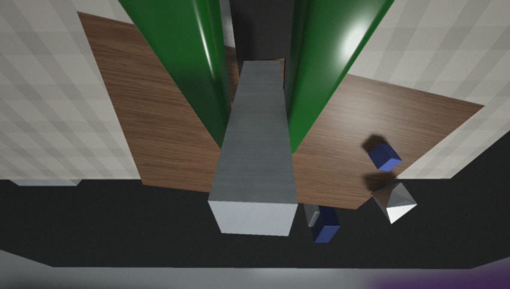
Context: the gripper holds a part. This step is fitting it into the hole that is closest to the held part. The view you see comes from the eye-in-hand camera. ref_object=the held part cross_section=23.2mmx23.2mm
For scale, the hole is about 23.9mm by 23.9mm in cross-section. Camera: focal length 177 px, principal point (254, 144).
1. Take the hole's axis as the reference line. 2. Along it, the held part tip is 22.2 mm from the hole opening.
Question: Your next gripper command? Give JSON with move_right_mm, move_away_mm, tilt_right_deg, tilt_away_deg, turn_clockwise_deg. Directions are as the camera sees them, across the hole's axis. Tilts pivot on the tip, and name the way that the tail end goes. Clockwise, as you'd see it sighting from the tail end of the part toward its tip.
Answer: {"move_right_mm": 6.0, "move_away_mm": 7.6, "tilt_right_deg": 3, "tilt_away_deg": -1, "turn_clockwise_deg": -3}
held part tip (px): (261, 77)
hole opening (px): (269, 75)
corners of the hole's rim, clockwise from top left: (253, 60), (284, 58), (283, 87), (255, 89)
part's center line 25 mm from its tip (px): (260, 96)
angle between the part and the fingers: 91.7°
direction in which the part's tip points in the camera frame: [0.05, -0.70, 0.71]
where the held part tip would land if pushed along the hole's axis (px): (261, 66)
